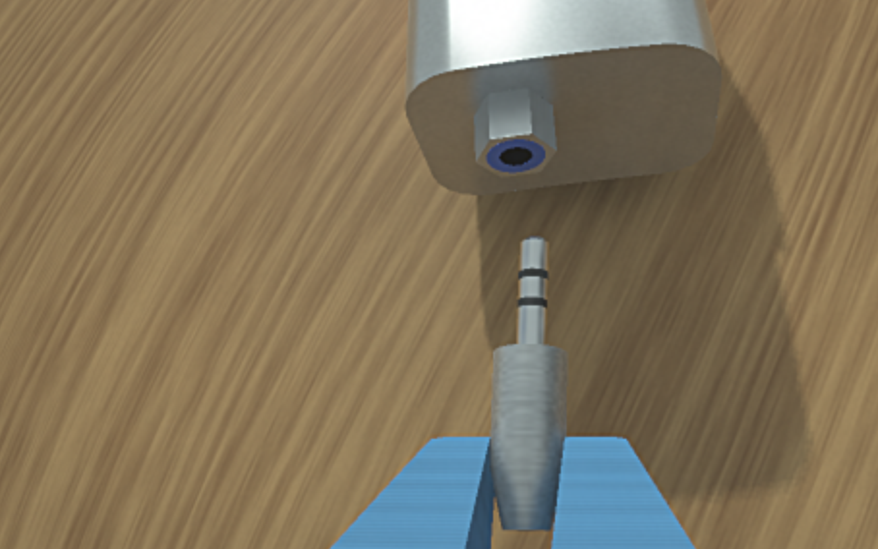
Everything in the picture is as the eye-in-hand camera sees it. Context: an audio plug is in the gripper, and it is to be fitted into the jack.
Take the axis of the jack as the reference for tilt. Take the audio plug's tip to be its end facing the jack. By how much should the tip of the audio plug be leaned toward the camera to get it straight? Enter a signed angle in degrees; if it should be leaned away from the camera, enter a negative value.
-6.3°

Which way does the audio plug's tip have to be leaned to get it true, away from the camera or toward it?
Away

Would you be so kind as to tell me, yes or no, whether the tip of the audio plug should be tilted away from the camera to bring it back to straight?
Yes

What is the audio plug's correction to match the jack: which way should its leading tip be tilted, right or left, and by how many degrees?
Left, 6.7 degrees

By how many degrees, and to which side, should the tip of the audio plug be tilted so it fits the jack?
6.7° to the left

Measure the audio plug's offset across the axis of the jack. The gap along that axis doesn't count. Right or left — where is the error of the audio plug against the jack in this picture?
Right

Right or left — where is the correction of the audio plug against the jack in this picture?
Left

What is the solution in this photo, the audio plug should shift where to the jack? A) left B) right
A
